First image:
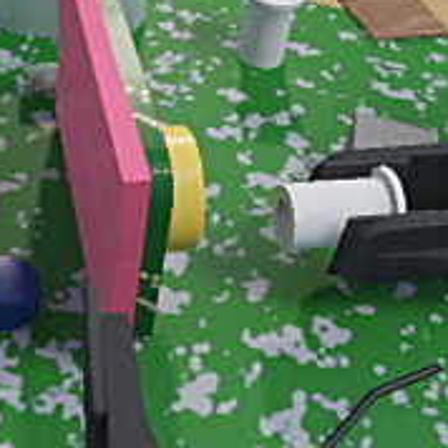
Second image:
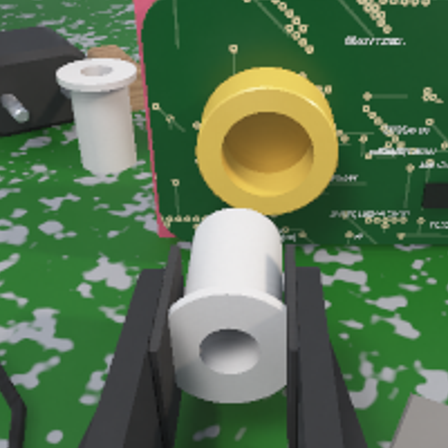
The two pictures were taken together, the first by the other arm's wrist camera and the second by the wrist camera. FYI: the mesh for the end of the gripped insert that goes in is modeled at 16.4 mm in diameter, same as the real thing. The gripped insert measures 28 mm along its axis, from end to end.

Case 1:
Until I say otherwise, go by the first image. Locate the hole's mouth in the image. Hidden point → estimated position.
(187, 188)
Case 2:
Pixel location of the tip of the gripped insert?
(282, 217)
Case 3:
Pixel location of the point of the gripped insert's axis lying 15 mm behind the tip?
(338, 213)
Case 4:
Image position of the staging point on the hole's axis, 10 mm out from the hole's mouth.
(228, 185)
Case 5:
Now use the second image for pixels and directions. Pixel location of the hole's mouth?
(267, 155)
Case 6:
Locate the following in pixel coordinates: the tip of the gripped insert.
(237, 245)
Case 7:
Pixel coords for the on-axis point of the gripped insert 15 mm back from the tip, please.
(233, 296)
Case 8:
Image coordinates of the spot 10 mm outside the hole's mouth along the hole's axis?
(267, 178)
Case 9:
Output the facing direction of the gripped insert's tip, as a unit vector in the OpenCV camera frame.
[-0.03, -0.56, 0.83]
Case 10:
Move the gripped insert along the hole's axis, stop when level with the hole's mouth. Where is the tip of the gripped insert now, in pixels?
(242, 184)
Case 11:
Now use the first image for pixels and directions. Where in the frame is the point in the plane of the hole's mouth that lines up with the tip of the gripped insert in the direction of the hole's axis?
(189, 224)
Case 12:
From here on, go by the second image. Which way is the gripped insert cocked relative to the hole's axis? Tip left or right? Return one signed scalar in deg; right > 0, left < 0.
0
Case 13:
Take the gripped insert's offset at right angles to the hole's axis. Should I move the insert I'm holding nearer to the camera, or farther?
I should move it nearer.
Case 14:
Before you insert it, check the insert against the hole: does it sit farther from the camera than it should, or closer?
Farther
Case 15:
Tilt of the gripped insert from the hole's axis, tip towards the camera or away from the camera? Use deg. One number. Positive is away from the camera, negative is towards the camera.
0
